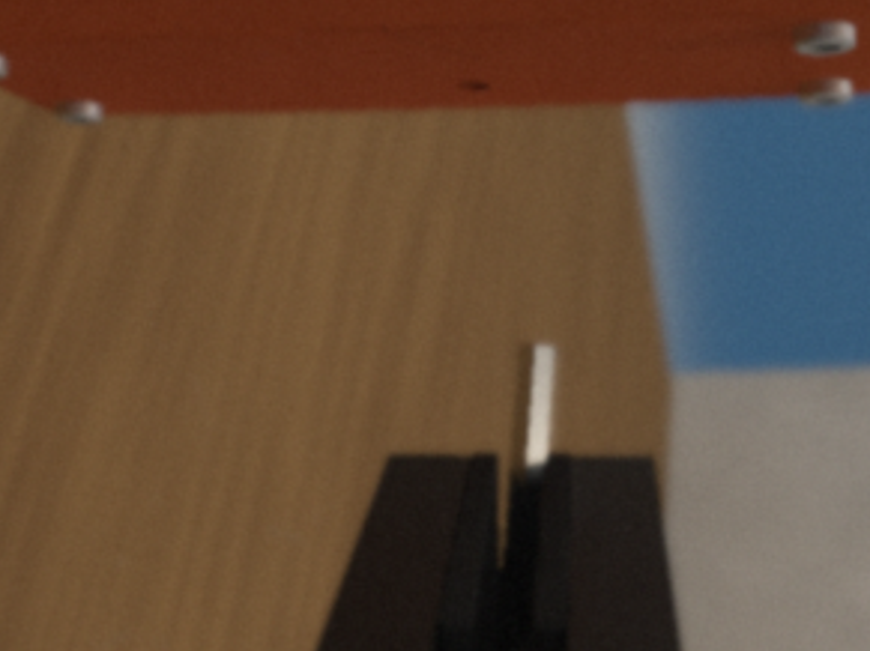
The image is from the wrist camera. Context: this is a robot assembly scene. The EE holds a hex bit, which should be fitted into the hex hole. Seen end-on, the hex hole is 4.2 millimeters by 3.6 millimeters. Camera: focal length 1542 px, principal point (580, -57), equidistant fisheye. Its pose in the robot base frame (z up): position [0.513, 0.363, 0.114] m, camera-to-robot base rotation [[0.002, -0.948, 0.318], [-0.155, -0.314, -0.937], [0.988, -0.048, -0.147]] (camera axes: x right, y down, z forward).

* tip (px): (536, 345)
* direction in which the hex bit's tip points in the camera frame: [0.07, -0.91, 0.41]
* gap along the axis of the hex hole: 25.9 mm
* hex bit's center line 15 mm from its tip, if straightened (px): (536, 510)
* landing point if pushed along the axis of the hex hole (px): (538, 67)
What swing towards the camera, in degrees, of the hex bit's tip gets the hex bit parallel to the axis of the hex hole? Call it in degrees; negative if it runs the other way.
6
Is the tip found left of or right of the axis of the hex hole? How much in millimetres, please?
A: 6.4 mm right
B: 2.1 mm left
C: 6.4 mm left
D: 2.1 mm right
A
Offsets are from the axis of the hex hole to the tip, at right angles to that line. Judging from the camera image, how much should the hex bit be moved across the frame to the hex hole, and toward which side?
6.4 mm toward the left
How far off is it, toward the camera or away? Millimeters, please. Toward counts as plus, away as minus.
+8.3 mm
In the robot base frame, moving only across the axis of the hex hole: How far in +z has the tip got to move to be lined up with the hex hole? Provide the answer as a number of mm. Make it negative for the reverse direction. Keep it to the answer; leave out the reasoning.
-8.0
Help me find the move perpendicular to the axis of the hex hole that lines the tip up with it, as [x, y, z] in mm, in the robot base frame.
[0.0, -6.8, -8.0]
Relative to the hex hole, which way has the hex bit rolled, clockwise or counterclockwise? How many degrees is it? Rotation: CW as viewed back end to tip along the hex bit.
Hard to tell from this view: probably between 29° clockwise and 5° counterclockwise. A closer look or another angle would help.
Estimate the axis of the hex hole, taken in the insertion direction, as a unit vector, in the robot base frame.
[1.00, 0.01, 0.00]
